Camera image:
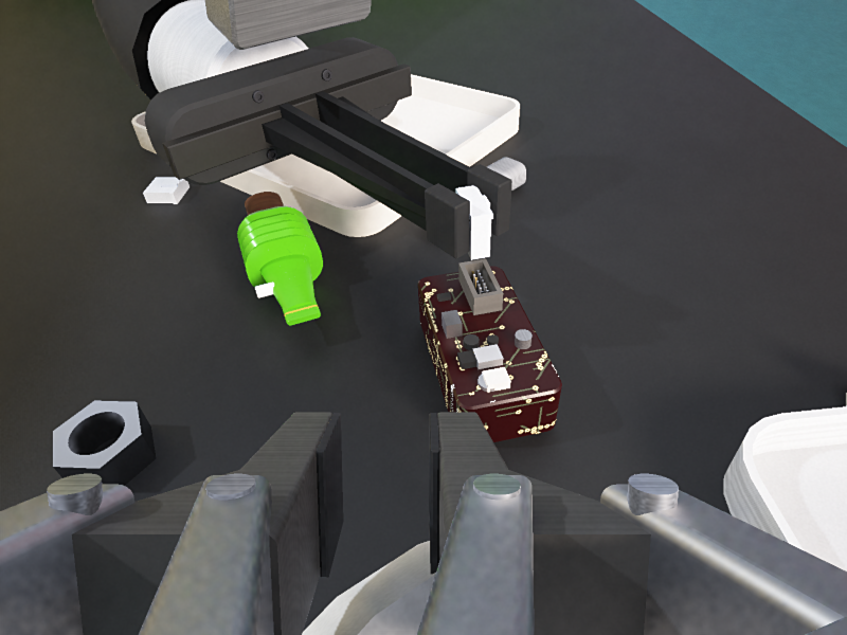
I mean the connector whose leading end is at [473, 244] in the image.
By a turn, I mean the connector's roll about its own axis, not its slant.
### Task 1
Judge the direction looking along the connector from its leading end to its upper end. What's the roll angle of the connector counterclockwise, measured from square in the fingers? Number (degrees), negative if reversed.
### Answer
+27
